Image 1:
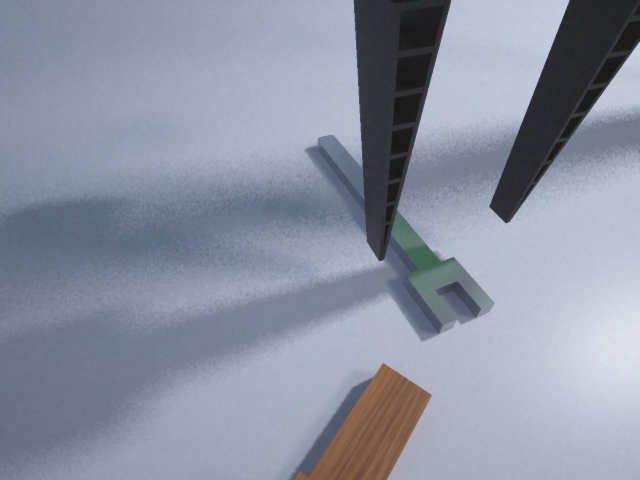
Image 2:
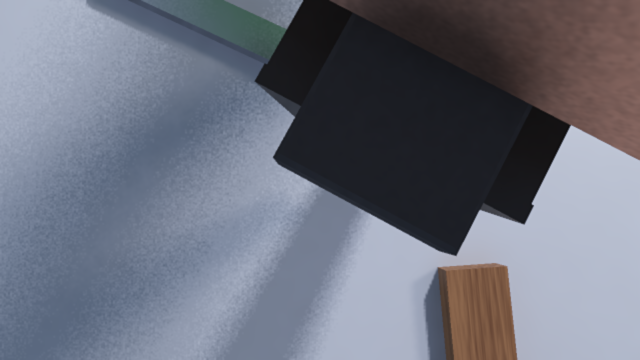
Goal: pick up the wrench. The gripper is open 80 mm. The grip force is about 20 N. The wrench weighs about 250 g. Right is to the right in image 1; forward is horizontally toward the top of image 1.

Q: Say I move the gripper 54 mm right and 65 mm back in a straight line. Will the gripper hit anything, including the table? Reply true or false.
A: false
